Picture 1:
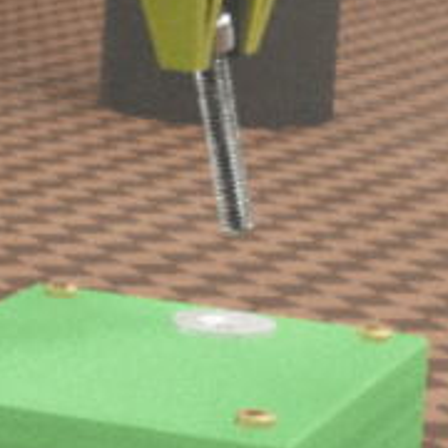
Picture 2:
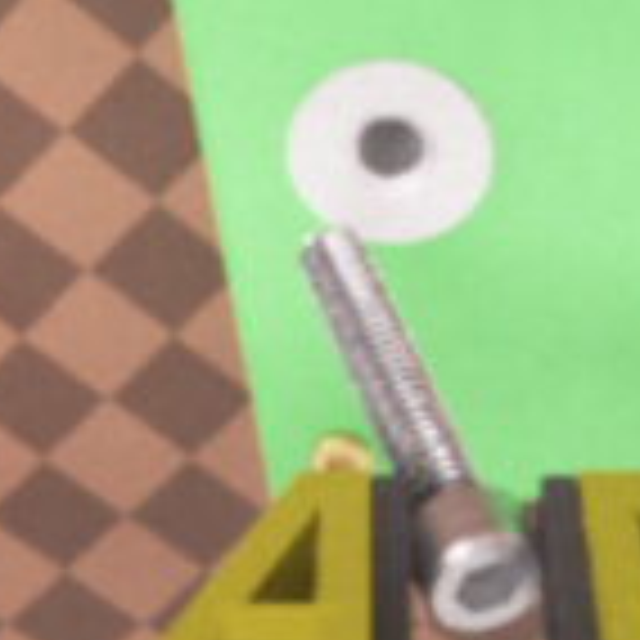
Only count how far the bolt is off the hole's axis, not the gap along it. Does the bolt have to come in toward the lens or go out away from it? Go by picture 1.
in
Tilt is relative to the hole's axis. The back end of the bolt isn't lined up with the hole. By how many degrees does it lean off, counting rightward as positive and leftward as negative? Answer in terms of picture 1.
-11.7°
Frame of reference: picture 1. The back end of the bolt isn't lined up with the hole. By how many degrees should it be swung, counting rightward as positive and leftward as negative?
+11.7°
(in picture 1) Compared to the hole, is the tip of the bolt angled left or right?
Right.
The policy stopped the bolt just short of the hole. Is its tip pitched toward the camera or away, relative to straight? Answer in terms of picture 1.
Its tip is pitched away from the camera.
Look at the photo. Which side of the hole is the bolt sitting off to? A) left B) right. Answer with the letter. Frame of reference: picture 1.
B
